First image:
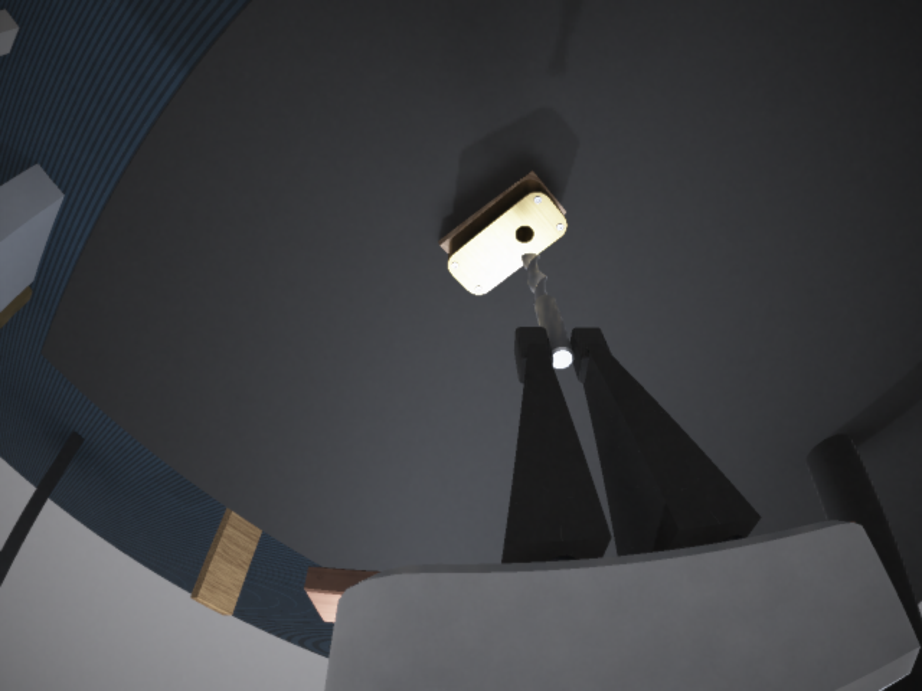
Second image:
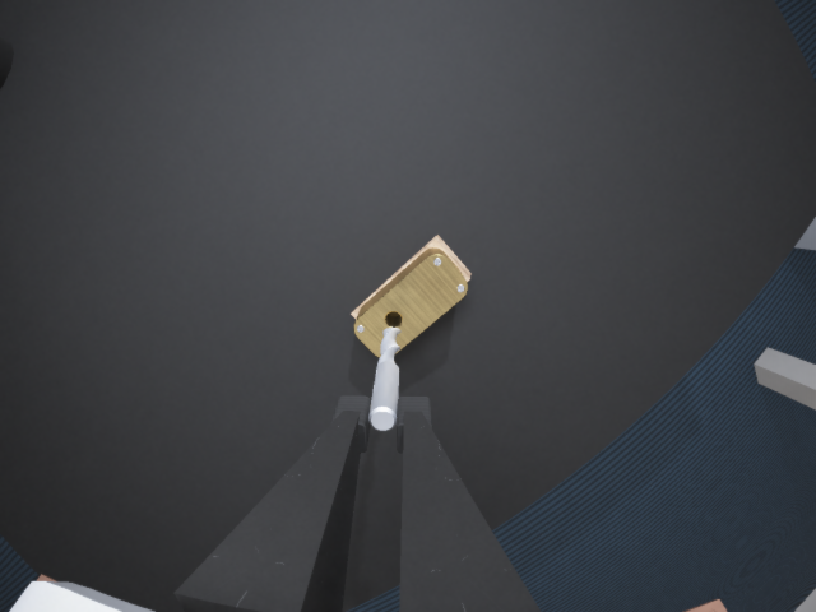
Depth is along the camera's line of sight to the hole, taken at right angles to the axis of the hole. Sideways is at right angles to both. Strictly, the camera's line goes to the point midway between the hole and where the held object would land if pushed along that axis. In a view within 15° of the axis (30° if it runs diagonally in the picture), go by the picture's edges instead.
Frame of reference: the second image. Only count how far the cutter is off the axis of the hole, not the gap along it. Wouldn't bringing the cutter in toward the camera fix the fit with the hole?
No
